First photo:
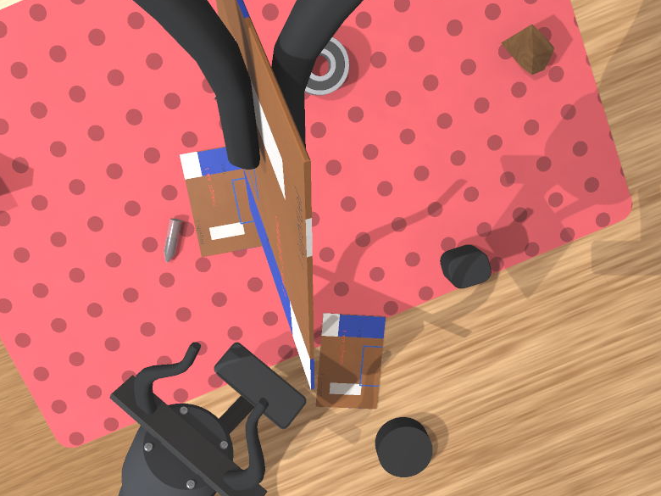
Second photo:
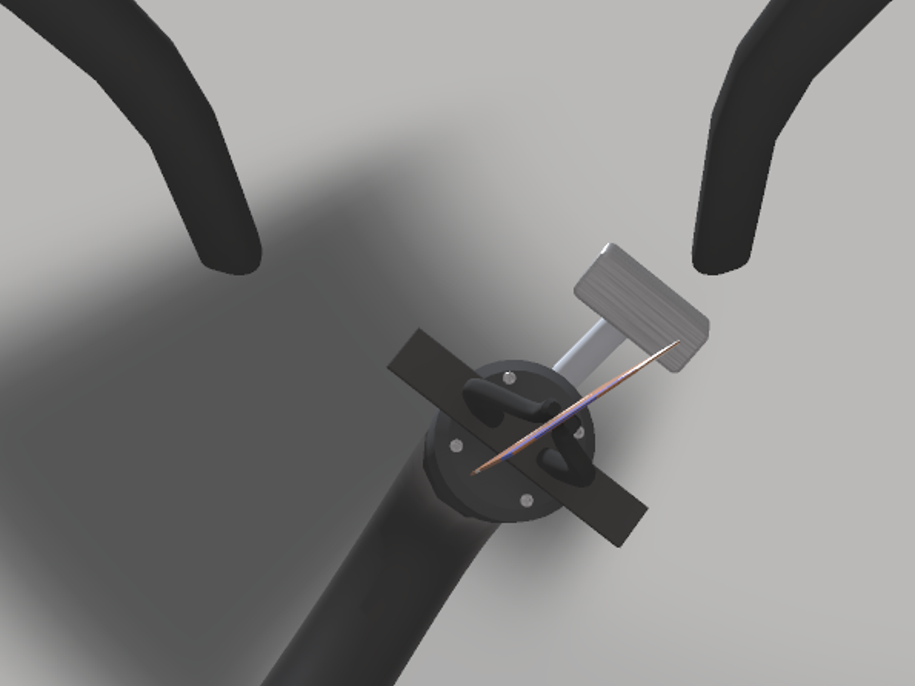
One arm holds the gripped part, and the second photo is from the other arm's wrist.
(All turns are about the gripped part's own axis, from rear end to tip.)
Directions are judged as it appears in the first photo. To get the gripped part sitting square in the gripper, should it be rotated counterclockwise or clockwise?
clockwise
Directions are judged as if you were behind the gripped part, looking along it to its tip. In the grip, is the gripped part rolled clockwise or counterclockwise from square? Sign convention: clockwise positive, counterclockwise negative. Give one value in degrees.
-19
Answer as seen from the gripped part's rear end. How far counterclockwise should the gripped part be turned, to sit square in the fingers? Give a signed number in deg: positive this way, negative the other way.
-19
